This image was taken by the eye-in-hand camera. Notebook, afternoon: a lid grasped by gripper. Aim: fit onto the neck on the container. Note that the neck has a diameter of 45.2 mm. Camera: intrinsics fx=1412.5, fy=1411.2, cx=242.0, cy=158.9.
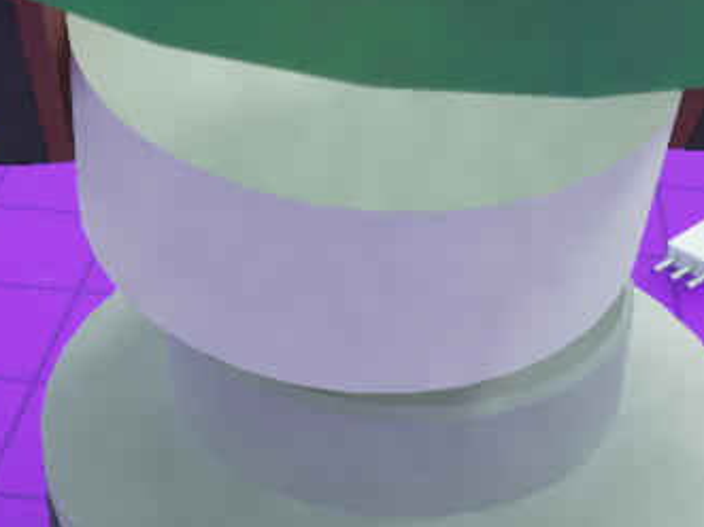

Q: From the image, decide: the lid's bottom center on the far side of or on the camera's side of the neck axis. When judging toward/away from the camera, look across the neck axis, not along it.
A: camera's side
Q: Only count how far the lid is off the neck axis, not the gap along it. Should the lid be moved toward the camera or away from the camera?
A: away from the camera
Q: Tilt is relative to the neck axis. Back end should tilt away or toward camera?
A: away
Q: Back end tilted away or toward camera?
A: toward
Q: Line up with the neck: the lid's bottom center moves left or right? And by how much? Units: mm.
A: right, 3.8 mm
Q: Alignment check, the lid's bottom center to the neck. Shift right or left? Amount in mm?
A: right, 3.8 mm
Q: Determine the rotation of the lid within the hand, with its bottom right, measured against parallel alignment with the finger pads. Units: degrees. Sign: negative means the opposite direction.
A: -2
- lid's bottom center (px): (356, 183)
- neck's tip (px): (395, 262)
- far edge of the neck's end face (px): (397, 154)
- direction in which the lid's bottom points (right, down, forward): [-0.03, 0.77, 0.64]
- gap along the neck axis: 10.9 mm
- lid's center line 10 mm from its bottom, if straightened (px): (359, 84)
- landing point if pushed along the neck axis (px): (353, 283)
